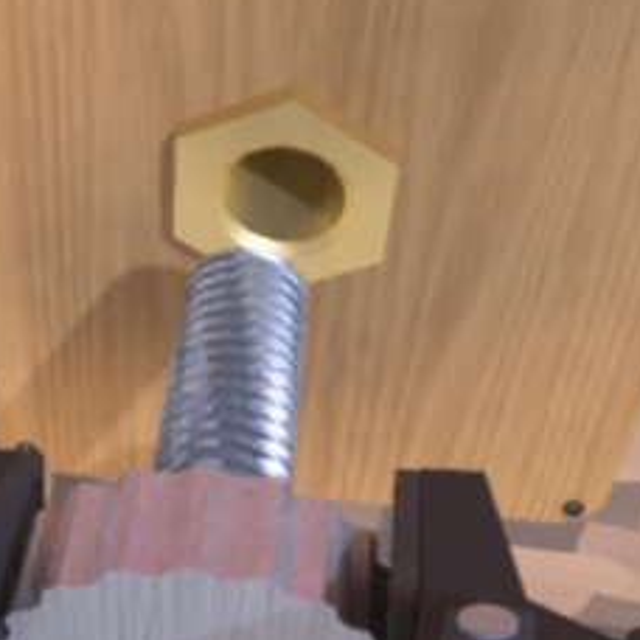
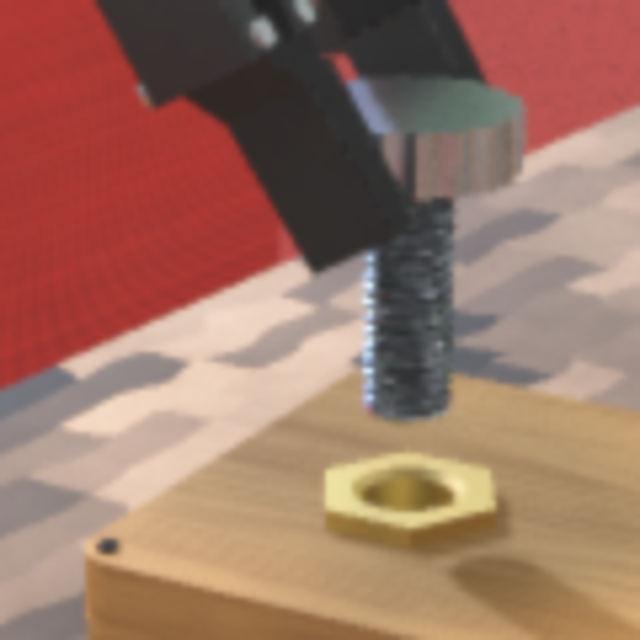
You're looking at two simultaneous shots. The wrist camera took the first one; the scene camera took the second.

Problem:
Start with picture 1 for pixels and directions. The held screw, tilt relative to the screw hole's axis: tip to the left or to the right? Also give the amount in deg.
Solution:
1° left
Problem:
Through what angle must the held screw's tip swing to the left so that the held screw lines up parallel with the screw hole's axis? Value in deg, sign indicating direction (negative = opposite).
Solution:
-1
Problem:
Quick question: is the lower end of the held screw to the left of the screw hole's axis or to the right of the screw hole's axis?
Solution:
left
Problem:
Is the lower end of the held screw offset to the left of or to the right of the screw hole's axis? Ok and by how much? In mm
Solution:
3.0 mm left
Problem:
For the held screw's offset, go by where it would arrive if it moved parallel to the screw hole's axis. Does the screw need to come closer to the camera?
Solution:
Yes.
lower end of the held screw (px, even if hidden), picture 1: (247,289)
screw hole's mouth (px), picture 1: (283,203)
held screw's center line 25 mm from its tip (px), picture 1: (227,438)
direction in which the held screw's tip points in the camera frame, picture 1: [0.01, -0.70, 0.71]
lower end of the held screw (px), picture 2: (407,409)
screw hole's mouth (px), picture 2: (408,488)
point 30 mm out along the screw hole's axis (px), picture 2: (410,331)
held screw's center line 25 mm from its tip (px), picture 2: (409,274)
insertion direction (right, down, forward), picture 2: [-0.02, 0.93, 0.37]
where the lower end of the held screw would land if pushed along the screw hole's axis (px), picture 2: (406,496)
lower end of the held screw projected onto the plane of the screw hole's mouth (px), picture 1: (260,207)
